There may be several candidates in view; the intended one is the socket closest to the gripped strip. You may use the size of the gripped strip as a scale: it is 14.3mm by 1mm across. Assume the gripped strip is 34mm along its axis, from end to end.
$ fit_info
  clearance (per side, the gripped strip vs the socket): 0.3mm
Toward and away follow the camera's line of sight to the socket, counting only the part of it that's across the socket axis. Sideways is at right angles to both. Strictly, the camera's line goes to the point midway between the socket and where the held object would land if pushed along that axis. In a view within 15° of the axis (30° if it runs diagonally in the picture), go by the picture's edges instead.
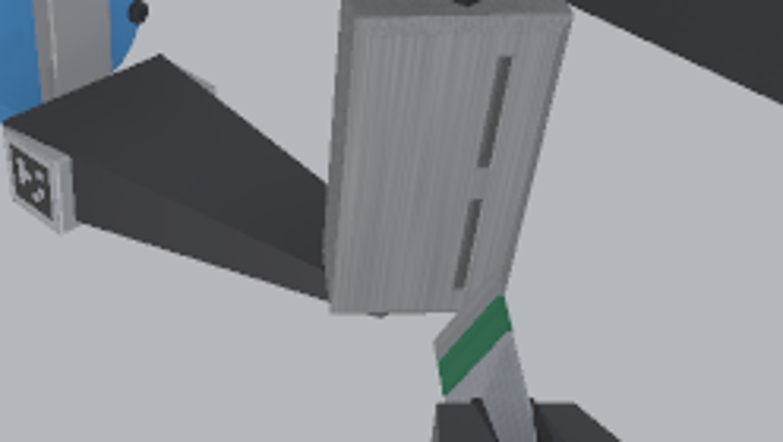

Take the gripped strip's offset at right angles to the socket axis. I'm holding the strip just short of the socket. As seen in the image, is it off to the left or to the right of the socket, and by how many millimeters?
To the left, 2.9 mm

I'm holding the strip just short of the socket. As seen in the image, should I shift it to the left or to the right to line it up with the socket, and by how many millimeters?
To the right, 2.9 mm

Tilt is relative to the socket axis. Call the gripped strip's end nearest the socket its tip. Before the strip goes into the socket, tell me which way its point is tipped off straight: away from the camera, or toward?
Toward

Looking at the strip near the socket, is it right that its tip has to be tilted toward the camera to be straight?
No

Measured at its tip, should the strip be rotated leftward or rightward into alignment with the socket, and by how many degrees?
Leftward, 3.2°

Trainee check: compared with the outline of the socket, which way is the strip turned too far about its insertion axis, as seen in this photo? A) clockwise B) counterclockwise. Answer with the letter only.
A

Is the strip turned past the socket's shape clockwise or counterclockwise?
clockwise
